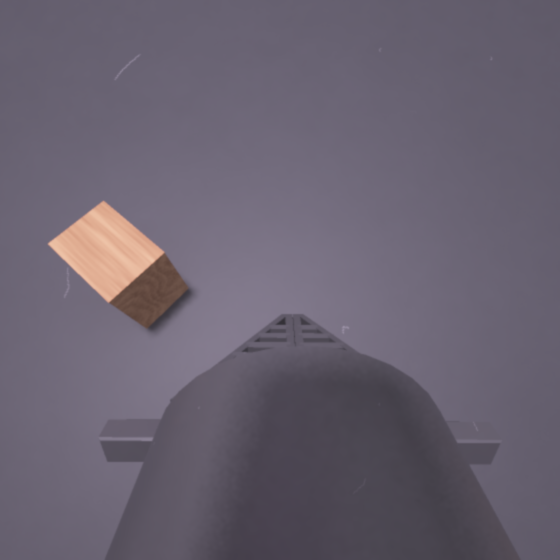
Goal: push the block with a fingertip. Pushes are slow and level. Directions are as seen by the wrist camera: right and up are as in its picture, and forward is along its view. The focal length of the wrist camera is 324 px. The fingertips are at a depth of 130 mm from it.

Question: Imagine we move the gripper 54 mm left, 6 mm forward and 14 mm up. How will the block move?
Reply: It slides along with almost no turn.

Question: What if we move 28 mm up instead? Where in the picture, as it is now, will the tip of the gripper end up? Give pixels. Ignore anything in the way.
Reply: (291, 250)

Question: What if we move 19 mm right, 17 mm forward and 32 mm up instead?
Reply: (333, 244)
